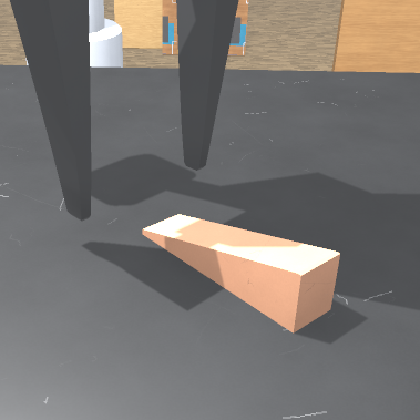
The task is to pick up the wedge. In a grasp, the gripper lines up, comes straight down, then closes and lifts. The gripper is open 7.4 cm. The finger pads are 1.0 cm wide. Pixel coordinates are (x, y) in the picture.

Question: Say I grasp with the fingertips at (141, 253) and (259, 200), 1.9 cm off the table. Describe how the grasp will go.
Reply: The fingers miss it, and close on air.
